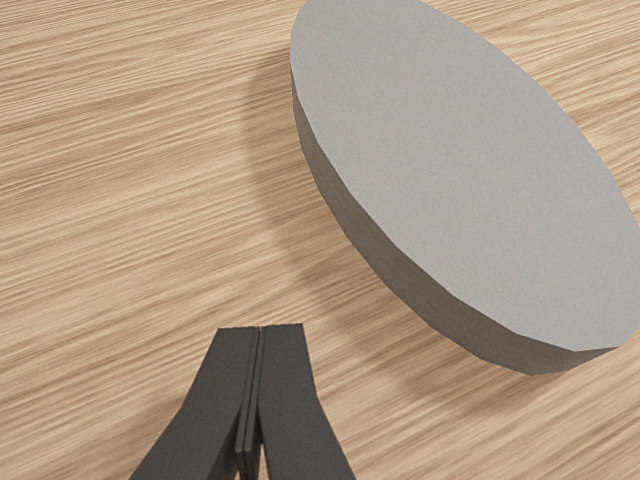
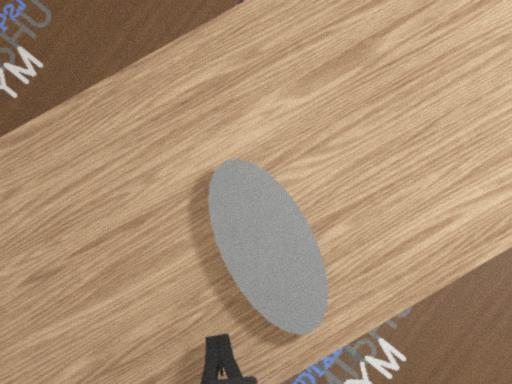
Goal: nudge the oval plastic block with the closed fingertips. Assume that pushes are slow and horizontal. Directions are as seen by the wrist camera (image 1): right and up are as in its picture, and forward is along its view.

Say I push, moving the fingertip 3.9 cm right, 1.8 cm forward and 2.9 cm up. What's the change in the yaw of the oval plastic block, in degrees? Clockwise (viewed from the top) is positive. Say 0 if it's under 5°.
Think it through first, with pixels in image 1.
The push goes from (262, 343) to (426, 208).
In image 1, it goes mostly right.
The center of mass is at (425, 136). Projected to the push's height, it's at (429, 123).
The push's line passes below the center of mass.
Pushing right, below the center of mass, turns it counterclockwise.
Answer: -12
